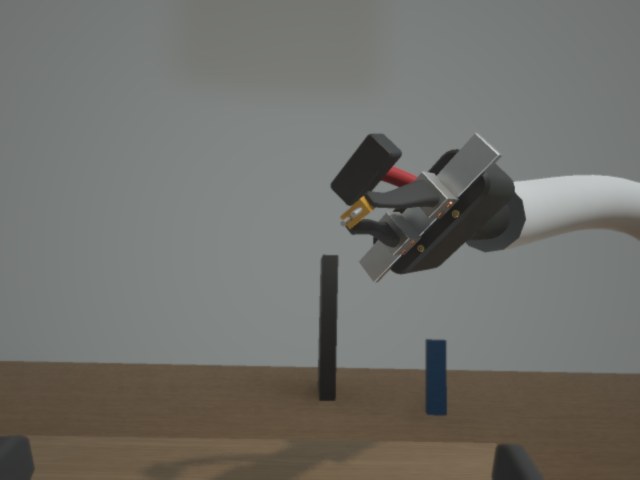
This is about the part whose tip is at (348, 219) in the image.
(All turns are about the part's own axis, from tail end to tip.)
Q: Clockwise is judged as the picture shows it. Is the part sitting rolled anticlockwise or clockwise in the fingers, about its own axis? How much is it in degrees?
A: 8.9 degrees clockwise
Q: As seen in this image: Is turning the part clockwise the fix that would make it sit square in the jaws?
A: No
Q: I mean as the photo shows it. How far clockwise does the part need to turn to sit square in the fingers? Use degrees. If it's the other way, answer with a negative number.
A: -8.9
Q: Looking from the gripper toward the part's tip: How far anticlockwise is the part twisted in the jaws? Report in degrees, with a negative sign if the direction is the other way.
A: +8.9
